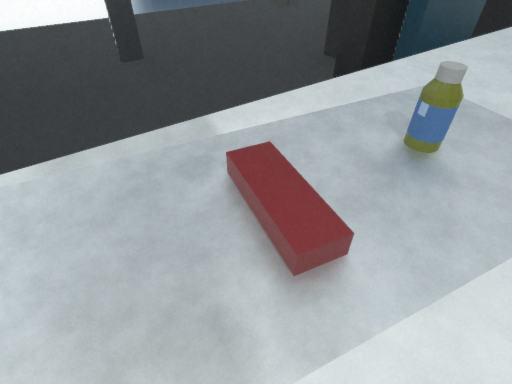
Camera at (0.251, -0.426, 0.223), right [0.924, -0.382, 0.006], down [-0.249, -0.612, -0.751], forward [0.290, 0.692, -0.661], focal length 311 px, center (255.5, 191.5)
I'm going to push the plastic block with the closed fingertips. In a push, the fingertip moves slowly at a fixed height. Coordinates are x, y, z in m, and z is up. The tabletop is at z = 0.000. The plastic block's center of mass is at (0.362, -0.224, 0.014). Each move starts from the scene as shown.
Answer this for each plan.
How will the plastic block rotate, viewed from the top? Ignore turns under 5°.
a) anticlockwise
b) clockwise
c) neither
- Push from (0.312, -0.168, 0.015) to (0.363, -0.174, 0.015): b
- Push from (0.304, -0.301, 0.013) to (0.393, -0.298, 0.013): a
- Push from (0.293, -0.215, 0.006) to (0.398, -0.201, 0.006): b
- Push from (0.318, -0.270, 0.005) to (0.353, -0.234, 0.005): a
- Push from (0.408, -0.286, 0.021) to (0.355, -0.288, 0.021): b
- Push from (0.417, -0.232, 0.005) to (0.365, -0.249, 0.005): b
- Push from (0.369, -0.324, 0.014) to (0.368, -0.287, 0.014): c
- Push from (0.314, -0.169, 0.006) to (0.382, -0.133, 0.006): b
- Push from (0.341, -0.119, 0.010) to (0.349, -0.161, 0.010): c
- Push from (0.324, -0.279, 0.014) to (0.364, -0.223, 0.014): a
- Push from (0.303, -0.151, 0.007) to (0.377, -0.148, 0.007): b
